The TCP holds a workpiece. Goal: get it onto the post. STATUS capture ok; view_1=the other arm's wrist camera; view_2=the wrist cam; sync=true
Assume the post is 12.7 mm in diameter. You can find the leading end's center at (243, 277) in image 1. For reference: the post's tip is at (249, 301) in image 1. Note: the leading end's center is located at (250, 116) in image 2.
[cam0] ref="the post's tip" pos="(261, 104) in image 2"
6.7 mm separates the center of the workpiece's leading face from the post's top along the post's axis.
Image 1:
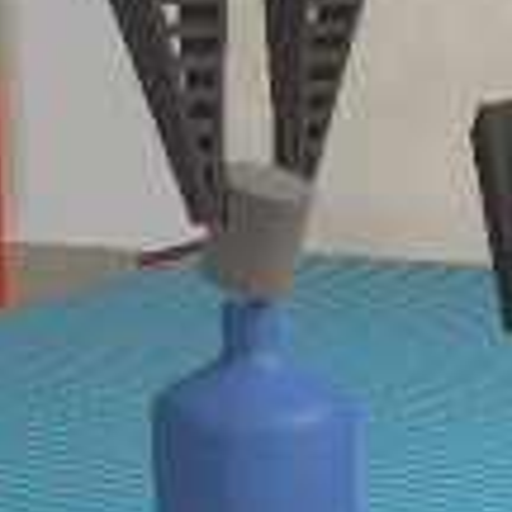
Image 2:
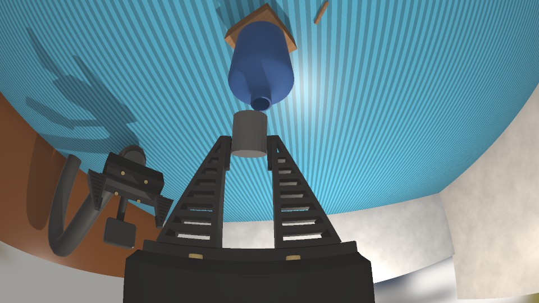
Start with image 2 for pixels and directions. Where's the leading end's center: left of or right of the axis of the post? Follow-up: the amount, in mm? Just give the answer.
6.1 mm left
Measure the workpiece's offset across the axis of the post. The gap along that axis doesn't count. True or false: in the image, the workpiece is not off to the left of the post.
False
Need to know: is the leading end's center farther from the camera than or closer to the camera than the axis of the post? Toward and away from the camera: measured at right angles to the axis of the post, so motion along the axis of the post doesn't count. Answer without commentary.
farther
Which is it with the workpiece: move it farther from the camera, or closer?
Move it closer to the camera, 4.1 mm.
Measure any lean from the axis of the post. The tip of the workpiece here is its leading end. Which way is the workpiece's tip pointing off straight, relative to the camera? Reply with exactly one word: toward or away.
toward
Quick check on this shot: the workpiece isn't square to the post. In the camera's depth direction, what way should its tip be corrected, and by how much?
Away from the camera, 21°
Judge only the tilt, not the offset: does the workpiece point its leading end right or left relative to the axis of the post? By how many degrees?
1° right
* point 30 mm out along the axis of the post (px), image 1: (246, 164)
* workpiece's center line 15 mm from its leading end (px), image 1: (260, 213)
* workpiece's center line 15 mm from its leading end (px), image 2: (249, 141)
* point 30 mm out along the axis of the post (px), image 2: (261, 145)
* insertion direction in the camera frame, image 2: [-0.03, -0.83, 0.56]
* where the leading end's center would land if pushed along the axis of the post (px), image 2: (250, 109)
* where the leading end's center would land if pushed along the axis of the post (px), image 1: (244, 308)
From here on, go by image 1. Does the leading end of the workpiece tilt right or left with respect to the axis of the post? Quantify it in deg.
15° left
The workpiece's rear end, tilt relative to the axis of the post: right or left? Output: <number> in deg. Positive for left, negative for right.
-15
